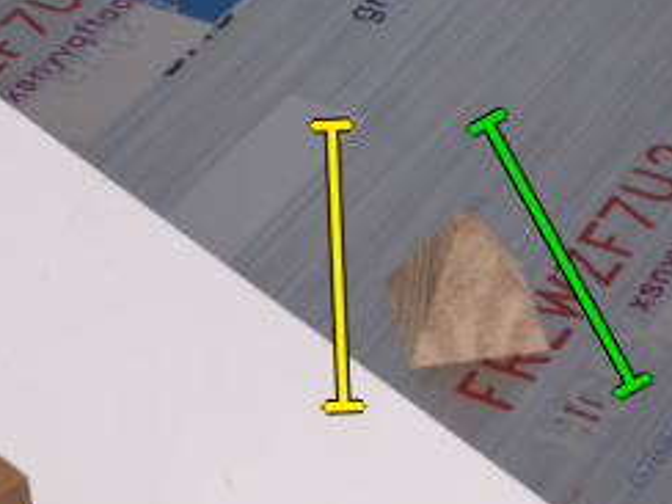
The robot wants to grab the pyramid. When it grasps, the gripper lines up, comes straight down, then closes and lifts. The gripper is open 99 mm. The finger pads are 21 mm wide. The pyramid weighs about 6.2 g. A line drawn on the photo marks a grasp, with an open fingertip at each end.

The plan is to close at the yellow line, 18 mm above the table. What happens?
The fingers miss it, and close on air.
